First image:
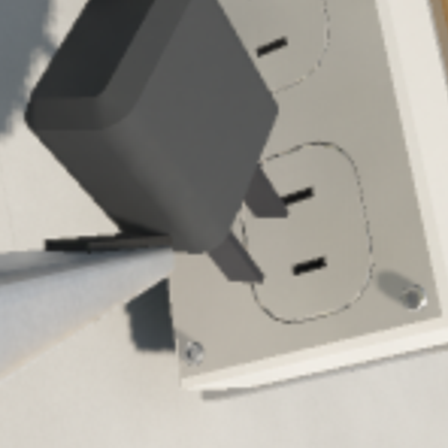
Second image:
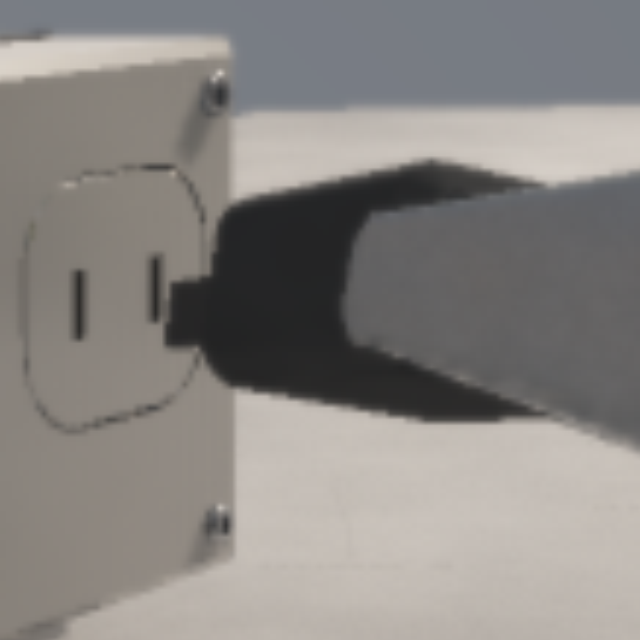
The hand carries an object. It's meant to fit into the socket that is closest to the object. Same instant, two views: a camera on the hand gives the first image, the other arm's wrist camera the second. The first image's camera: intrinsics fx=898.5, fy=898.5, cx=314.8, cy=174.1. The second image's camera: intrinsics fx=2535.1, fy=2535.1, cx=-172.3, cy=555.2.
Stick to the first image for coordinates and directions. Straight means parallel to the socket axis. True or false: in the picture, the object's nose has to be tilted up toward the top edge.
True

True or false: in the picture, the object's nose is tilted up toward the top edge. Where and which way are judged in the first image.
False

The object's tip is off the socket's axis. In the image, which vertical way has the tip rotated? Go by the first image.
Down

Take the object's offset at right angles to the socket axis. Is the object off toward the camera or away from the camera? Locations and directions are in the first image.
away from the camera

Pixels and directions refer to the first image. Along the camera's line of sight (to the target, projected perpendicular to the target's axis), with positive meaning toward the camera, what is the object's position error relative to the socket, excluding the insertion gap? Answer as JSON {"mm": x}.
{"mm": -1}

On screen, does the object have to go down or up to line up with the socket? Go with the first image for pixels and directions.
Up

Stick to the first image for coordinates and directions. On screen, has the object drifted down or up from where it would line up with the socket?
Down

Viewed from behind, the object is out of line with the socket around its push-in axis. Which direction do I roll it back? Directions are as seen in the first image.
Counterclockwise
